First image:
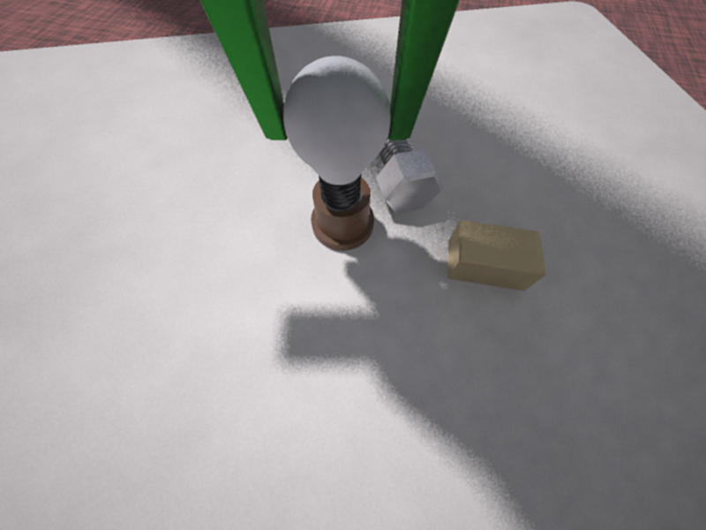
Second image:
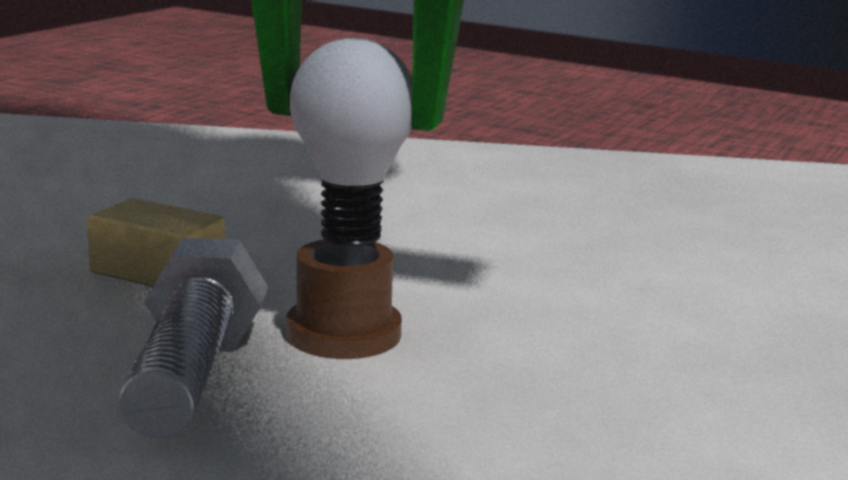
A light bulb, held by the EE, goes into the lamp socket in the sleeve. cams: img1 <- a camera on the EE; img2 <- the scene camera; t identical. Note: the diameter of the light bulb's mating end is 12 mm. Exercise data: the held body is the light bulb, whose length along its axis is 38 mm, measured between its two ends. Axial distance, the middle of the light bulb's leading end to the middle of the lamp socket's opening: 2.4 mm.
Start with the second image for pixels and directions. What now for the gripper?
Move the light bulb 1 mm left and 3 mm towards the camera. Then push it straight in.
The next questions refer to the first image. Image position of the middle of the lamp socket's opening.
(341, 193)
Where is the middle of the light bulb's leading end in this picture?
(340, 196)
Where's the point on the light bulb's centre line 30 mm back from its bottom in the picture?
(336, 104)
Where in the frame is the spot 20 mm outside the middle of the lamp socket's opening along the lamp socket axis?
(339, 140)
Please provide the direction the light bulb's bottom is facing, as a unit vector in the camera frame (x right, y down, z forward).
[-0.01, 0.44, 0.90]
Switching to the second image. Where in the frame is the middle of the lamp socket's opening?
(345, 254)
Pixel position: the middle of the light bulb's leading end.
(351, 236)
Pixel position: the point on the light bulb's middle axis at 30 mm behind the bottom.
(354, 82)
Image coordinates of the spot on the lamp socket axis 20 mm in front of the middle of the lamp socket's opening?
(347, 152)
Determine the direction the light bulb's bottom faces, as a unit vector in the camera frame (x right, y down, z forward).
[-0.04, 0.94, 0.33]
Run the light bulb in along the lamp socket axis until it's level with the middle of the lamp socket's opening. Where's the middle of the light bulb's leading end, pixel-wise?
(350, 248)
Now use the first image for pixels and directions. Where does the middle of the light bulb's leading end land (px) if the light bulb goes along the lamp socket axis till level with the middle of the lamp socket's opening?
(341, 201)
